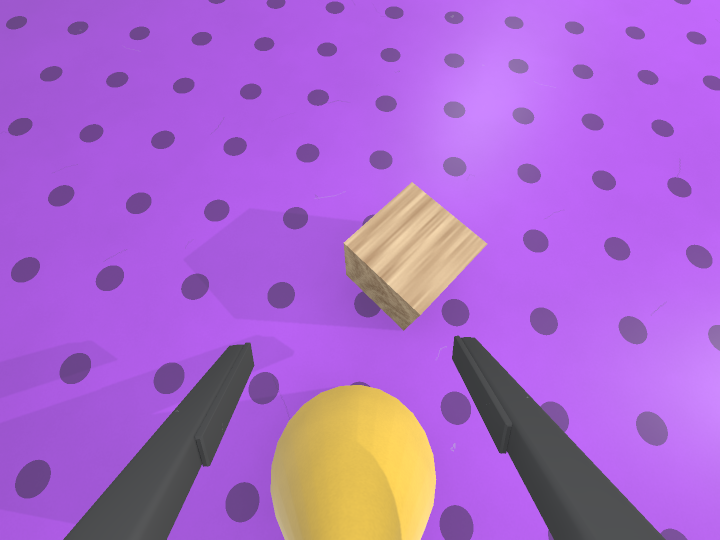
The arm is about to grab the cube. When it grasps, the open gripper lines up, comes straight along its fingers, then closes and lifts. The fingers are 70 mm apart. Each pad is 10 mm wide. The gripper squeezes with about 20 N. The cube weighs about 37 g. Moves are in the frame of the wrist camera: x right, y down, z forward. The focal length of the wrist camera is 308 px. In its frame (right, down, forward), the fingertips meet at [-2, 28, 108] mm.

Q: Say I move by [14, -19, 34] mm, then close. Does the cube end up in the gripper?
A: No.

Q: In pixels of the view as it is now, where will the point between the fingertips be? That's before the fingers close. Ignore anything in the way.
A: [385, 288]
